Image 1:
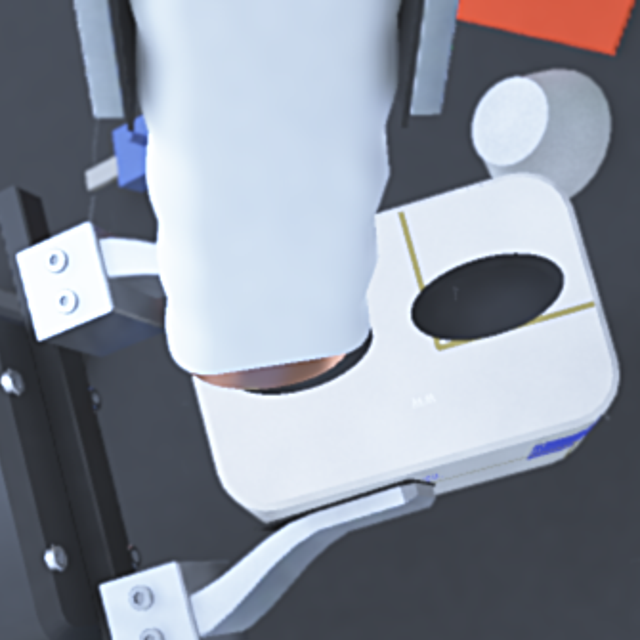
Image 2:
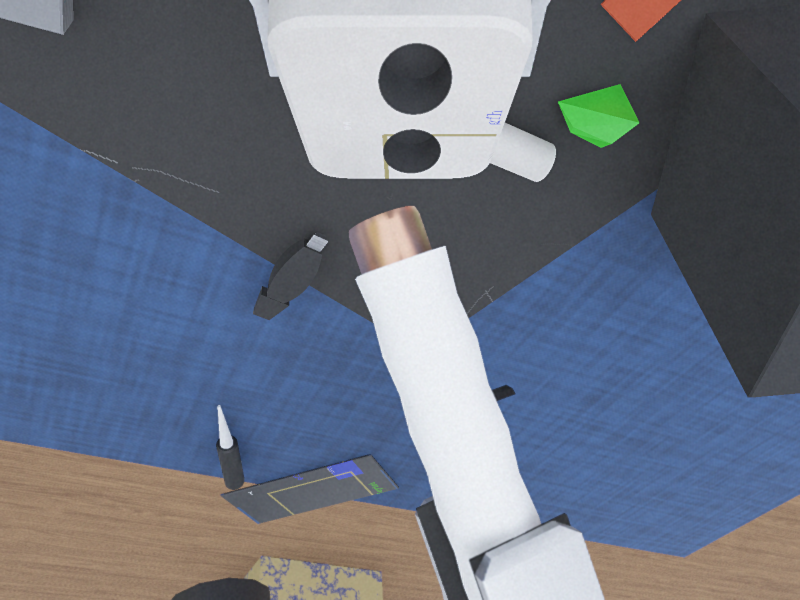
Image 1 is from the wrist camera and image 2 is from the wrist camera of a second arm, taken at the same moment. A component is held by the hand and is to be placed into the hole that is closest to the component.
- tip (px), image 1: (268, 353)
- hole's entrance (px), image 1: (298, 352)
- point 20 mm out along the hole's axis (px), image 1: (285, 321)
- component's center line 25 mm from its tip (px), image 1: (267, 238)
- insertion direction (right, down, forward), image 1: [0.14, 0.05, 0.99]
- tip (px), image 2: (381, 220)
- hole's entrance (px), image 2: (415, 82)
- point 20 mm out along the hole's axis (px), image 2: (415, 190)
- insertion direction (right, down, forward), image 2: [0.00, -0.99, 0.17]
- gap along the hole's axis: 26 mm
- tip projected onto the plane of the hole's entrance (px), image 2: (382, 72)
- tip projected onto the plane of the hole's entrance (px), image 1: (287, 390)
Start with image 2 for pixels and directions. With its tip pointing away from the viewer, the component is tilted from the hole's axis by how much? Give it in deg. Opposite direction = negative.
-12
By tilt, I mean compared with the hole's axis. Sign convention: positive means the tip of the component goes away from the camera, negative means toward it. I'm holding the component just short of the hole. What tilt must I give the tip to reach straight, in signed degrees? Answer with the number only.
12
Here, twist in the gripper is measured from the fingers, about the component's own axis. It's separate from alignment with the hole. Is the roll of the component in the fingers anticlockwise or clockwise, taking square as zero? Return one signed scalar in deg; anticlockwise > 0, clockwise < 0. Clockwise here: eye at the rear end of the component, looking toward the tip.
10
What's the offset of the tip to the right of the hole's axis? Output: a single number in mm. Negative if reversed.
-6
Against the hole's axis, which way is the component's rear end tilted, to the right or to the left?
right
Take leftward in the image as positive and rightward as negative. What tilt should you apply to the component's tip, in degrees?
-19°
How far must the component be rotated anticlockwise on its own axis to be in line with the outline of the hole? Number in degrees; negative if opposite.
3
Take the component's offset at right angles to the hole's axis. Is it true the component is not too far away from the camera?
Yes
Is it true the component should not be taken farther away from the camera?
No
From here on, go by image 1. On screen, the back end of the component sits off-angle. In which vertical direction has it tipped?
Up
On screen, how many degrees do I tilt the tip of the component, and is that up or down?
22°, up
